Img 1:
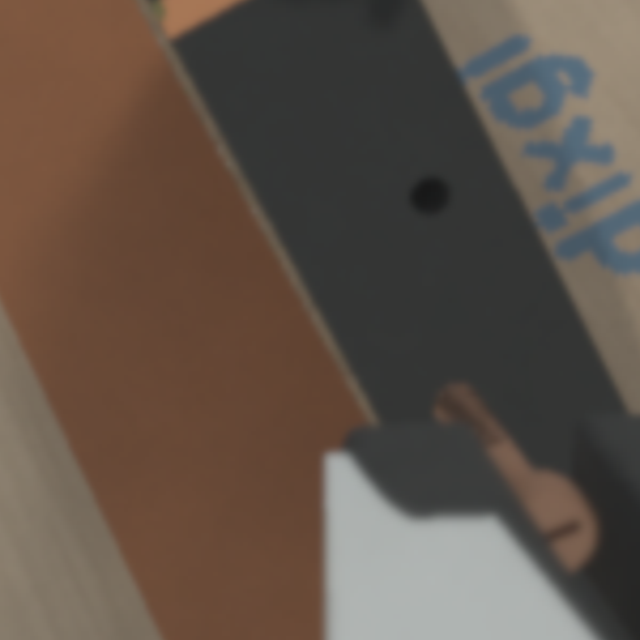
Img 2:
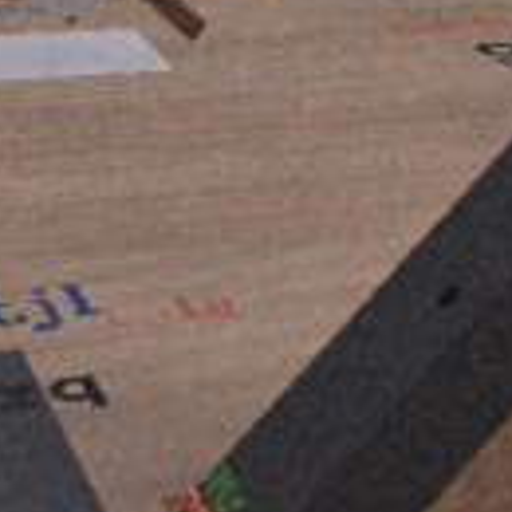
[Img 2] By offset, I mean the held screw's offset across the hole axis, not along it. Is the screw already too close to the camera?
No
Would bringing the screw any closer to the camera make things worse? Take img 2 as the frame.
No
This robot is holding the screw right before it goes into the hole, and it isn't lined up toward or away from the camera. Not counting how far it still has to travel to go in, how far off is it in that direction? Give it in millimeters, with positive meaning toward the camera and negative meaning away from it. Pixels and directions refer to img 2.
-8.8 mm
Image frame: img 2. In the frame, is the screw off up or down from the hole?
up
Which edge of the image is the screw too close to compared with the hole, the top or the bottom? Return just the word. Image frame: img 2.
top
